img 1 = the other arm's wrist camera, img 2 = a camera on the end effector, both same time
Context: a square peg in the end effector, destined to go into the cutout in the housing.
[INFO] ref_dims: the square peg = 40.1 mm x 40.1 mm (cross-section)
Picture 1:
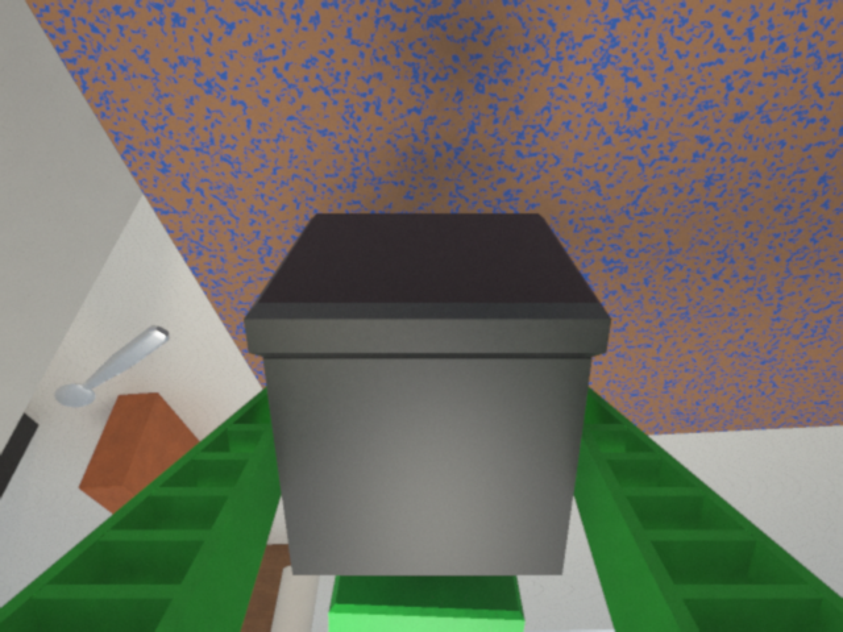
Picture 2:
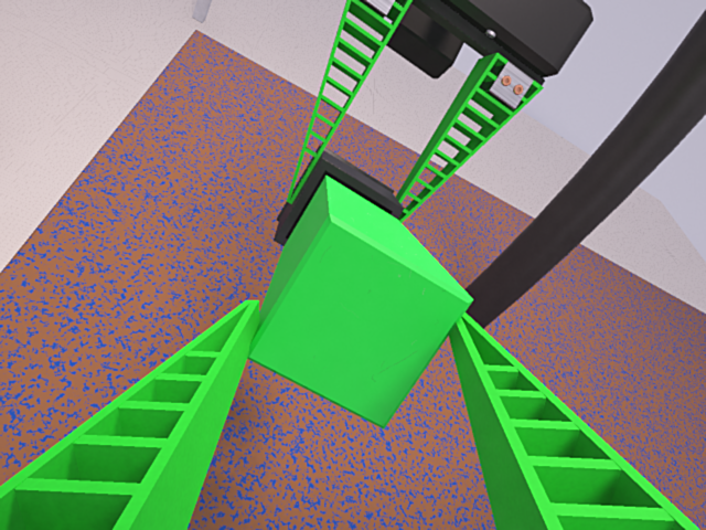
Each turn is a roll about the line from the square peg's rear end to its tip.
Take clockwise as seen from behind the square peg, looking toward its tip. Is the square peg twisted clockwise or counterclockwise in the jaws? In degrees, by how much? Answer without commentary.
clockwise, 29.0°
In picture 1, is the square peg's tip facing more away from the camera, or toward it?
toward
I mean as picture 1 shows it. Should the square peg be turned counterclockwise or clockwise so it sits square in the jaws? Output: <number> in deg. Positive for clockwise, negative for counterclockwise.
29.0
